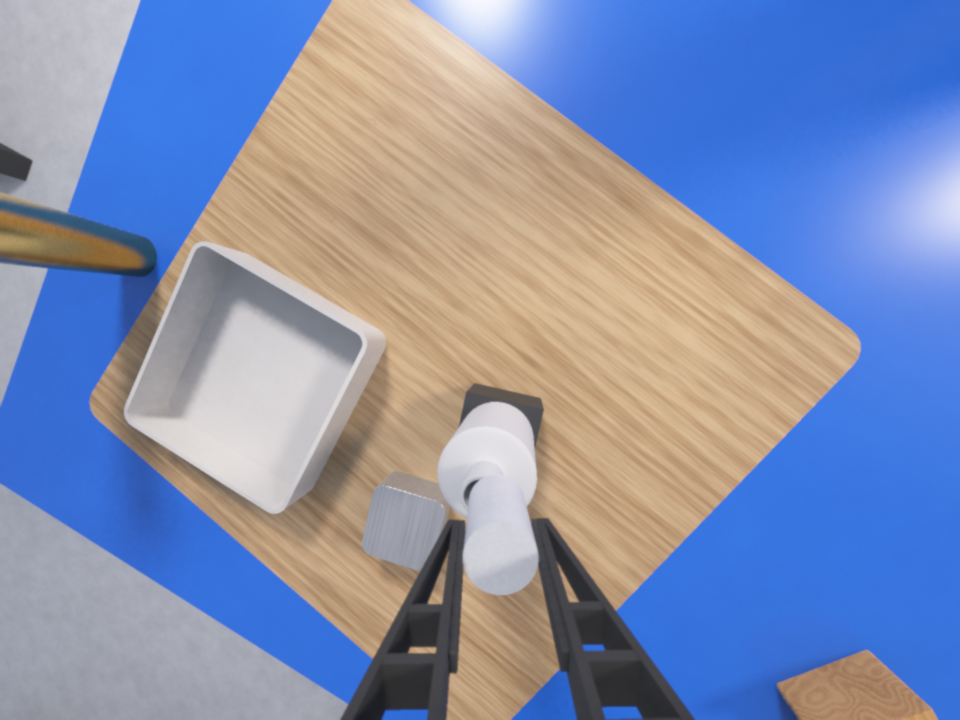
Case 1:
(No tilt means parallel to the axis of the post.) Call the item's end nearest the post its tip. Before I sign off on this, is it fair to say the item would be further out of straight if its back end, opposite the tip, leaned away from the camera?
No
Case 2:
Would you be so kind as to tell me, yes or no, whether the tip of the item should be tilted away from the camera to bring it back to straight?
No
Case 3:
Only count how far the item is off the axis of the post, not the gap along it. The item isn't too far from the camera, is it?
No, it isn't.
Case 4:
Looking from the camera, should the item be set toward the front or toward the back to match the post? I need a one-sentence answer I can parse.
It should be set toward the back.
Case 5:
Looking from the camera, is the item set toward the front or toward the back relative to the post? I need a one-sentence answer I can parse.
It is set toward the front.
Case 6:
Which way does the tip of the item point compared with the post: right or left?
Left
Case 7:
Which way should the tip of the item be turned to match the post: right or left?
Right
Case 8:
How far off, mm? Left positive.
-5 mm
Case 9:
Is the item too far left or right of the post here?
right
